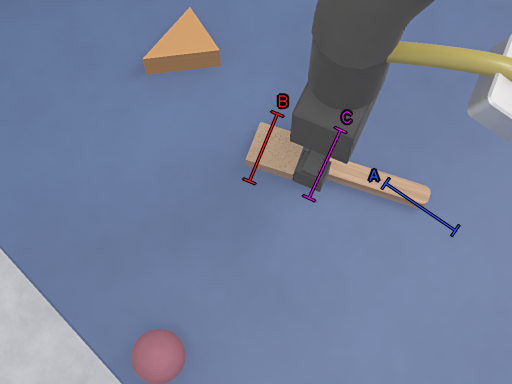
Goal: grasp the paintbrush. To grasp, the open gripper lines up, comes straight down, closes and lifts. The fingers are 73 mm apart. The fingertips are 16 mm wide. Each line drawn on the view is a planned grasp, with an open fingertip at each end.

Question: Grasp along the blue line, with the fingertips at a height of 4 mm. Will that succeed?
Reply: No.
